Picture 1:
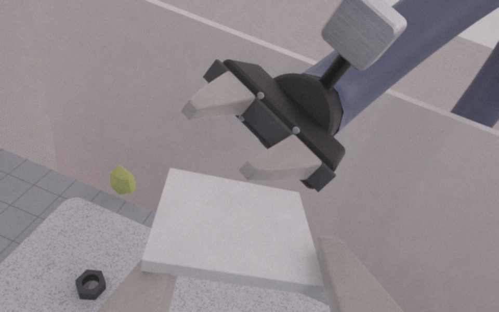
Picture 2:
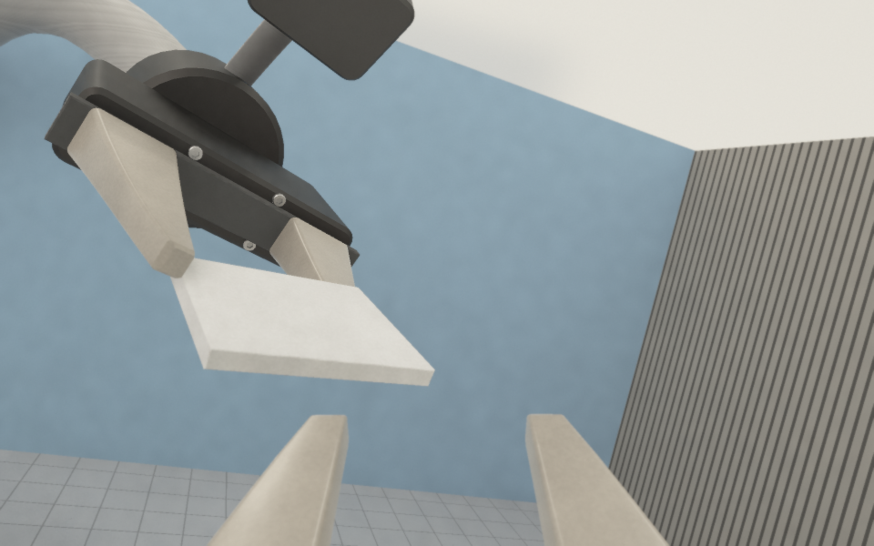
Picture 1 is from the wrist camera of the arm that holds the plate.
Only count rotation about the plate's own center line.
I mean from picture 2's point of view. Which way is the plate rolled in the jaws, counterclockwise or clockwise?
Counterclockwise
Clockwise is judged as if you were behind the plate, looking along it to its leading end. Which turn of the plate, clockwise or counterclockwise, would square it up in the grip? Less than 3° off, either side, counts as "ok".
Counterclockwise
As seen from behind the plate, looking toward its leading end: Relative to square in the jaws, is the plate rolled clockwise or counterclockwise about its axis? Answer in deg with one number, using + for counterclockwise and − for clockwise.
-15
